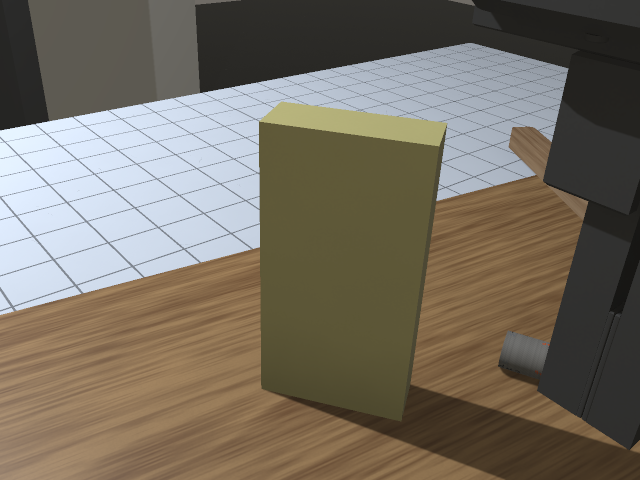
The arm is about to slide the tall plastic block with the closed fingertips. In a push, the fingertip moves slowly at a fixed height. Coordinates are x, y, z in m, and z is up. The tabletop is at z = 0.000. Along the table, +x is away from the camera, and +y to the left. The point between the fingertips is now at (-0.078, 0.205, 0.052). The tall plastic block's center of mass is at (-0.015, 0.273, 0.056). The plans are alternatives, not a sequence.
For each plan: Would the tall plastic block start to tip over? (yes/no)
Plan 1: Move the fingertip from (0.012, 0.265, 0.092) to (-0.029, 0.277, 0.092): yes
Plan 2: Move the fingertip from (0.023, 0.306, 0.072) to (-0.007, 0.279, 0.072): yes
